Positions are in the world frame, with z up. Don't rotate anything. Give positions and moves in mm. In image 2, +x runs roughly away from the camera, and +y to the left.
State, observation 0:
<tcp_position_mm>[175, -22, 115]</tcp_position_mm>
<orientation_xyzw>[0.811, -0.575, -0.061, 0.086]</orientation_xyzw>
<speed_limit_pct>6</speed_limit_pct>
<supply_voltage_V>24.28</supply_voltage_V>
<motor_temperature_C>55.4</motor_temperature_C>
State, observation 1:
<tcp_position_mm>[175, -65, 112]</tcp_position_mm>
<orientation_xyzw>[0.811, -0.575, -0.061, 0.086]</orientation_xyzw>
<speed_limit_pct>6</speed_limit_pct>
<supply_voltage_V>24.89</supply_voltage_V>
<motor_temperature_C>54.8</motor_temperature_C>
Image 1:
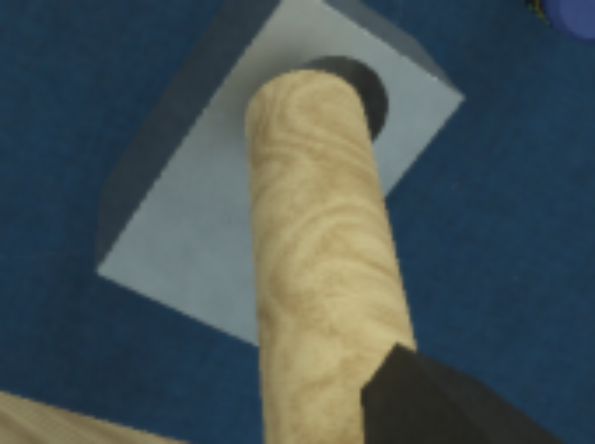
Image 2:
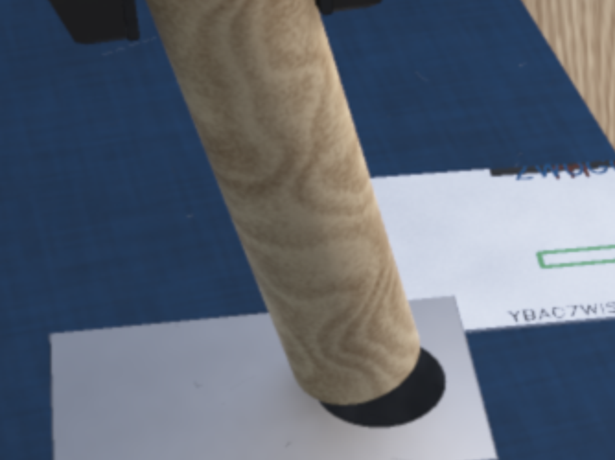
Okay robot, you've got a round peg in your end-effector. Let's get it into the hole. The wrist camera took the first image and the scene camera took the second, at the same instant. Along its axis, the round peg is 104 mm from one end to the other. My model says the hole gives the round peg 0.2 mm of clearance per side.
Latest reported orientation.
[0.811, -0.575, -0.061, 0.086]
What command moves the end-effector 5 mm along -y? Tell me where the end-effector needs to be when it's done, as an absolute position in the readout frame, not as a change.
[175, -70, 112]
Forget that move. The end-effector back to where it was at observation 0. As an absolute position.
[175, -22, 115]
